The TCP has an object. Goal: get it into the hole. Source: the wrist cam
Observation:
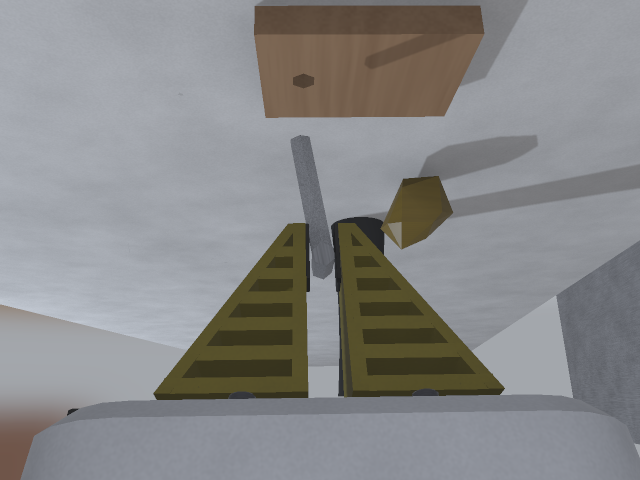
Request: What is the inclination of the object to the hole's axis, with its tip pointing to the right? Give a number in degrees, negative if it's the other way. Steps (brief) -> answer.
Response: Tip at (299, 139)
30 mm back along its center line: (317, 230)
If it were straight, that would be at (300, 231)
The difference has a component of 17.2 px to the right
At about 3.44 px/mm, that's 17.2 / 3.44 = 5.0 mm
Its tail end leans asin(5.0 / 30) = 10° that way, so its tip points to the left
Final answer: -10
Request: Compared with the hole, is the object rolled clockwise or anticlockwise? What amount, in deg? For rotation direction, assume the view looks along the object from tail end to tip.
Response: 0°
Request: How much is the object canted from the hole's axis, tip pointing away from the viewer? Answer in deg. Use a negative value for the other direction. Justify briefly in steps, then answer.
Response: If it were straight, the object would be seen about 61° from end-on
It's seen about 62° from end-on
Its tail end leans 62 - 61 = 1° away from the viewer, so its tip points toward the viewer
Final answer: -1
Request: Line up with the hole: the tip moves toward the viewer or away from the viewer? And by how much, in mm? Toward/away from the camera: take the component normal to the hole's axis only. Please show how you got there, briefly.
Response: Tip at (299, 139), hole at (303, 81)
Gap along the axis ≈ 16.6 mm
Pushed straight in, it lands at (299, 93)
Its miss has a component of 12.2 px away from the viewer
Scale that way ≈ 1.88 px/mm
Offset = 12.2 / 1.88 = 6.5 mm
Final answer: toward, 6.5 mm
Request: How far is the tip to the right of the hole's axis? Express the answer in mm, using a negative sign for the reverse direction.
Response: -1.3
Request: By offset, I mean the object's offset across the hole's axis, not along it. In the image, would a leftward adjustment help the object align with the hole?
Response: No
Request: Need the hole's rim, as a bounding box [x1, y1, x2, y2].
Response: [292, 74, 314, 87]
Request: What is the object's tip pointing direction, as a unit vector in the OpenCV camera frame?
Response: [-0.18, -0.94, 0.30]
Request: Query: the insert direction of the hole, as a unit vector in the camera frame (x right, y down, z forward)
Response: [-0.02, -0.95, 0.31]
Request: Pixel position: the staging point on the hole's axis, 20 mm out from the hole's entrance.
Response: (304, 139)
